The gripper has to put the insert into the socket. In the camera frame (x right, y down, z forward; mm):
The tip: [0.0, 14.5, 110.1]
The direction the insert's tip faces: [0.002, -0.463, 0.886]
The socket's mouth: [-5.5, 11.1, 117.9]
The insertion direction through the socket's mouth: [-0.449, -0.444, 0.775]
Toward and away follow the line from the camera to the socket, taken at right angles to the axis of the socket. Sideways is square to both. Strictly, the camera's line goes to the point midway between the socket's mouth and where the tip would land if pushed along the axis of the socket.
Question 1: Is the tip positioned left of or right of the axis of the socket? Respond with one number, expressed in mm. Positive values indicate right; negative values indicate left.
1.5

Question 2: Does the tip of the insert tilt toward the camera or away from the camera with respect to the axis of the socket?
away

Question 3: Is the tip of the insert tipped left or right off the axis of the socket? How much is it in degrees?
right, 22 degrees
